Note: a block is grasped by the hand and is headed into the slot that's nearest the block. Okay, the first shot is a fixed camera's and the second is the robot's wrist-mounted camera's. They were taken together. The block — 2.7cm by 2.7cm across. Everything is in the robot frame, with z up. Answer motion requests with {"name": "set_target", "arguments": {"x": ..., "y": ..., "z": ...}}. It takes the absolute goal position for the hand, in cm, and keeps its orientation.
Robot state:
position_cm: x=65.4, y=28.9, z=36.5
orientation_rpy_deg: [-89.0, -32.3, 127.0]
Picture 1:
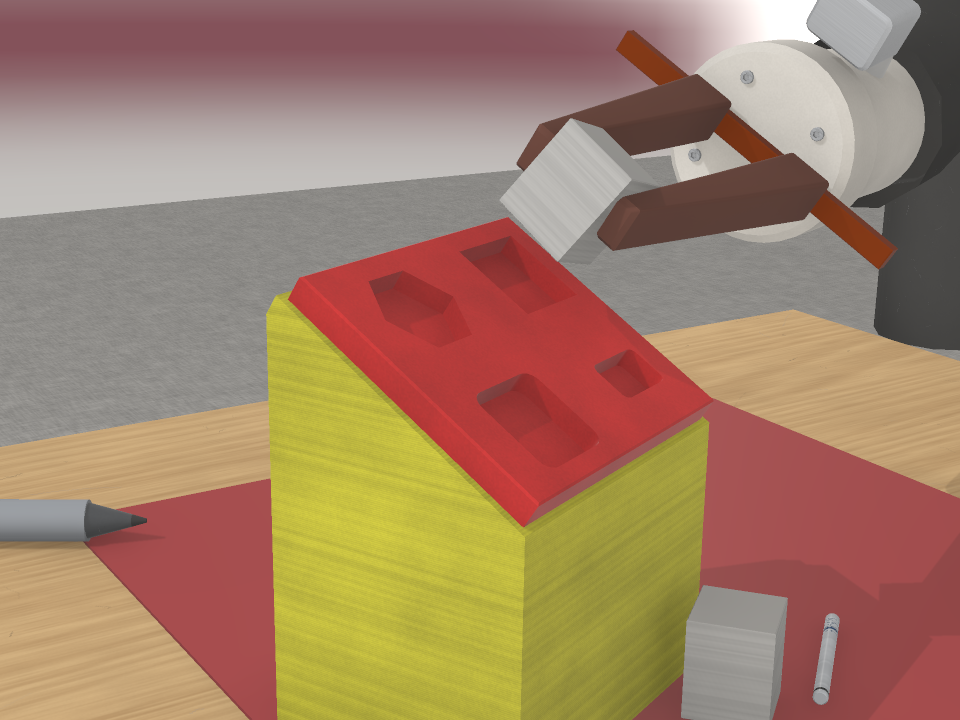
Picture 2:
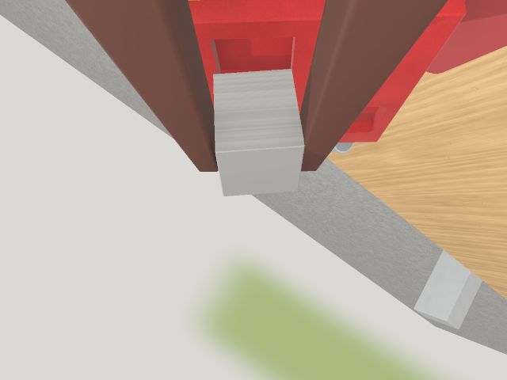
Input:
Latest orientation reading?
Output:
[-89.0, -32.3, 127.0]
